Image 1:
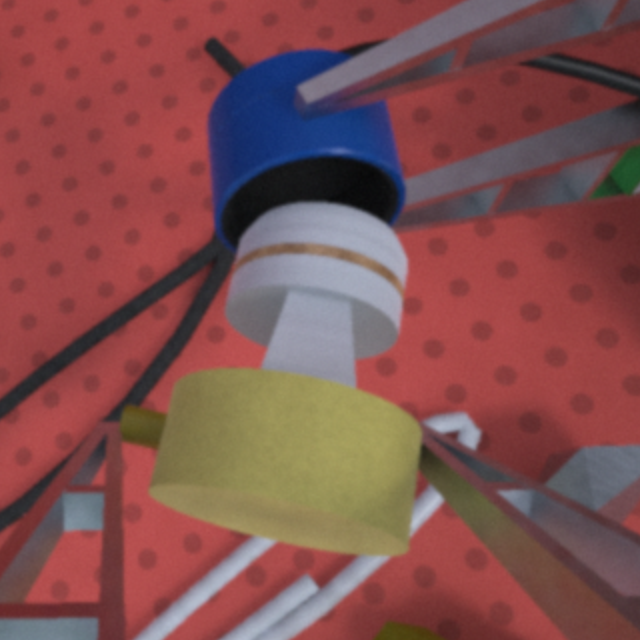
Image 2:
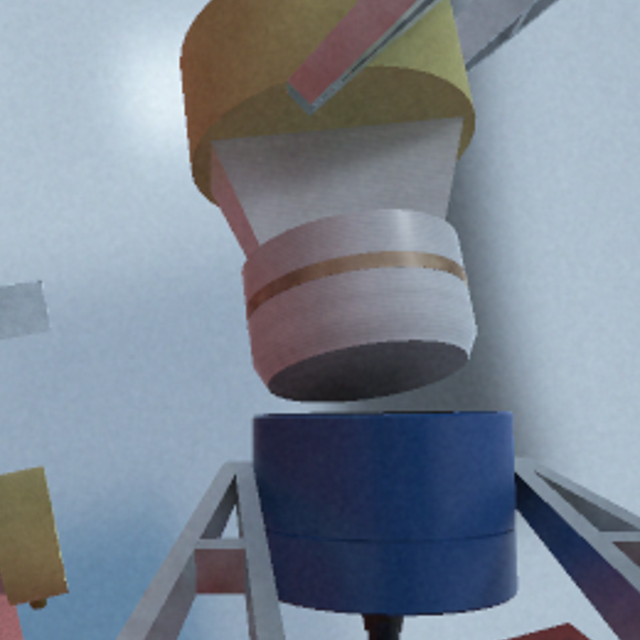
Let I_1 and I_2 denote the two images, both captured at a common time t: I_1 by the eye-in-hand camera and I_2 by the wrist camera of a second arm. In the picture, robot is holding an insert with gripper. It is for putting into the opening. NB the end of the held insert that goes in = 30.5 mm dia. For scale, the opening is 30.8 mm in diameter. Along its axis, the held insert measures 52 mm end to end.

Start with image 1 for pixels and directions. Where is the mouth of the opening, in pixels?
[307, 215]
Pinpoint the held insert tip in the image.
[323, 244]
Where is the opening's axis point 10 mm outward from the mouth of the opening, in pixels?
[314, 260]
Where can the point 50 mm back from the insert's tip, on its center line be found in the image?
[275, 508]
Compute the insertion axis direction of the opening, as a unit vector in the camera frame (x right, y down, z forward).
[-0.01, -0.90, 0.44]
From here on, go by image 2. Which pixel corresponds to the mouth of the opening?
[378, 412]
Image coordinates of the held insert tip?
[366, 374]
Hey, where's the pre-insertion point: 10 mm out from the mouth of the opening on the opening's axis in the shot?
[376, 341]
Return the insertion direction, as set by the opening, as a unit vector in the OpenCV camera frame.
[0.02, 1.00, -0.03]
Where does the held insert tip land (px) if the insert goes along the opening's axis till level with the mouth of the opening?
[367, 413]
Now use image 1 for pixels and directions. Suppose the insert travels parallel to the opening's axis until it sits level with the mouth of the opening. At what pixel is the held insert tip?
[319, 221]
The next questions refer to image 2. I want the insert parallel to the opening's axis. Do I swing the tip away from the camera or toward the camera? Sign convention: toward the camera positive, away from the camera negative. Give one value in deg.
-14
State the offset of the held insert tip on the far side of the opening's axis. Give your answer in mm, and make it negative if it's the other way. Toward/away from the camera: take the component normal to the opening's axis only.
-2.9
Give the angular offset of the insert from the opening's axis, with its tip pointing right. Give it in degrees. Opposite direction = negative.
8
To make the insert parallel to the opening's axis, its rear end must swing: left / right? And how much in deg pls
Right, 8°
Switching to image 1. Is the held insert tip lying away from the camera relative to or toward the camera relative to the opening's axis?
Away
